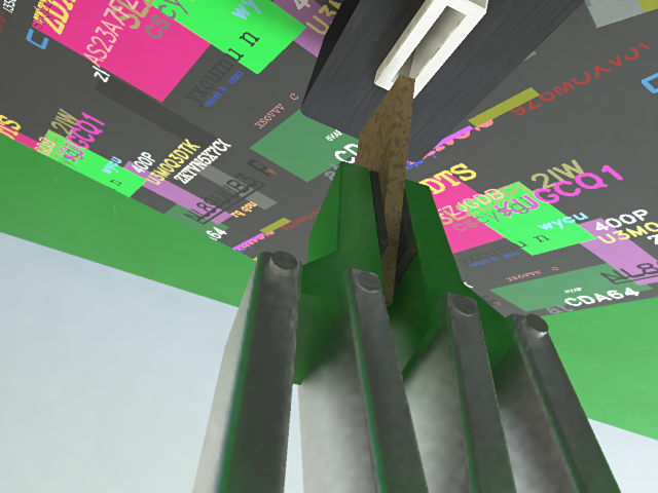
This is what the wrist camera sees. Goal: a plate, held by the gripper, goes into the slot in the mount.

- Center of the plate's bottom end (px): (385, 107)
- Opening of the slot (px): (424, 51)
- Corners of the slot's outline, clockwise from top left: (446, 6), (465, 15), (405, 89), (389, 82)
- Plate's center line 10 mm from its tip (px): (381, 140)
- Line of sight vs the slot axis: 46 degrees
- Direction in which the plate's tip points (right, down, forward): [0.14, -0.91, 0.40]
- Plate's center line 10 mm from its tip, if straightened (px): (377, 138)
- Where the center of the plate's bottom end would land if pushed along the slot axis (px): (389, 93)
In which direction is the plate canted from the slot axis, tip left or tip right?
Left
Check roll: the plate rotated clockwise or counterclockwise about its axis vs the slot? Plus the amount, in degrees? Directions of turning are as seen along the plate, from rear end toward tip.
Counterclockwise, 2 degrees
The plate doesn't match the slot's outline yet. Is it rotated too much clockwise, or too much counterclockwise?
It's rotated too much counterclockwise.
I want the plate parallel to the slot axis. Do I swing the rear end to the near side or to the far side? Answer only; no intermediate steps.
Near side
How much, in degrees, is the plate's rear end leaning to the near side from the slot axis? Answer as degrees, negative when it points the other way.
-2
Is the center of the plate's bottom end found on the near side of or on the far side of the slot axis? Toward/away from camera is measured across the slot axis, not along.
Far side
